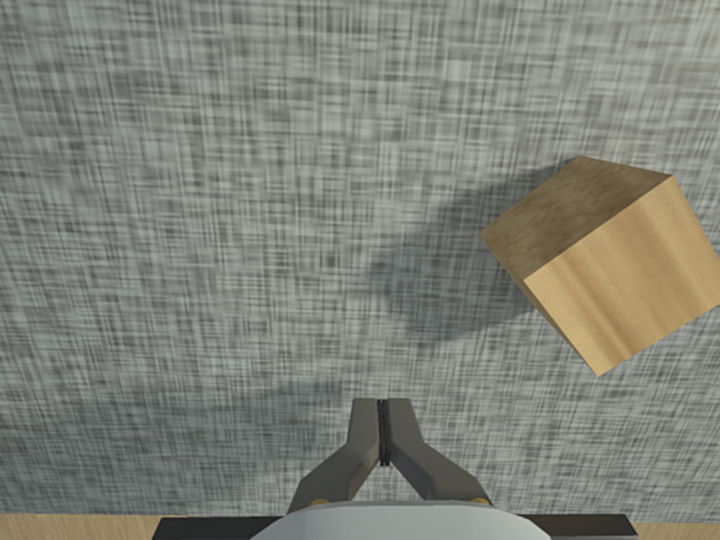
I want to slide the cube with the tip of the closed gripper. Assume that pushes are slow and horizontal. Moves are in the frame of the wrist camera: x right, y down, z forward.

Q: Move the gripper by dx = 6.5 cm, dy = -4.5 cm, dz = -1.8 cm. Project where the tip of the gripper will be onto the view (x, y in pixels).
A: (591, 285)

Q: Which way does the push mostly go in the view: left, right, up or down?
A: right

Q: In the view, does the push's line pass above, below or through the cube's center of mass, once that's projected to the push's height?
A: Below it

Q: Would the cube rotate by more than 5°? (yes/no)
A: yes

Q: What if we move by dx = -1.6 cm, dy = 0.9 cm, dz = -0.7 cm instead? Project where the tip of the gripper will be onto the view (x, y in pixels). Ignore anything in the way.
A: (335, 441)

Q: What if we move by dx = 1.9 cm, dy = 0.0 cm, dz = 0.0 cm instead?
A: (433, 408)

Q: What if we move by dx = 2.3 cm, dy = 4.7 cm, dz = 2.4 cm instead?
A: (431, 500)

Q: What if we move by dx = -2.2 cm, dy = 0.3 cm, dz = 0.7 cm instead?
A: (322, 410)

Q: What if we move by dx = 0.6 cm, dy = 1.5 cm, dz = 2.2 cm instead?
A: (393, 424)

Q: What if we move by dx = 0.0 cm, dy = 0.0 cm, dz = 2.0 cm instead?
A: (378, 391)
